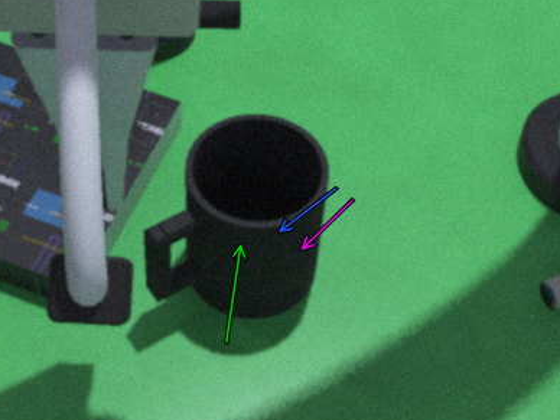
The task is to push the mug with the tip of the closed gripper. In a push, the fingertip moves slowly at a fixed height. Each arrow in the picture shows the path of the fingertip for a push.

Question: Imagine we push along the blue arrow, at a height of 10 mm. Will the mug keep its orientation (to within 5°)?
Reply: Yes.
